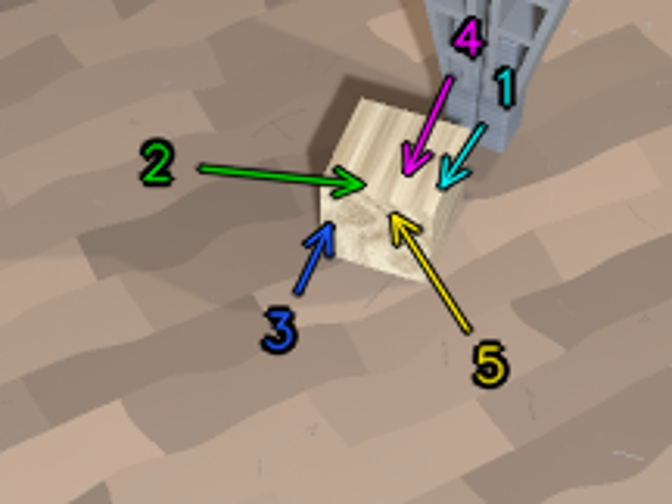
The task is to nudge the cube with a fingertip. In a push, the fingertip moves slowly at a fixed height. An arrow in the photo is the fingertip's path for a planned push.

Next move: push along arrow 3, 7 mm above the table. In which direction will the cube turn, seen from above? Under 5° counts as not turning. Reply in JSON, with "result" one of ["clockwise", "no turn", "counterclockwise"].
{"result": "clockwise"}
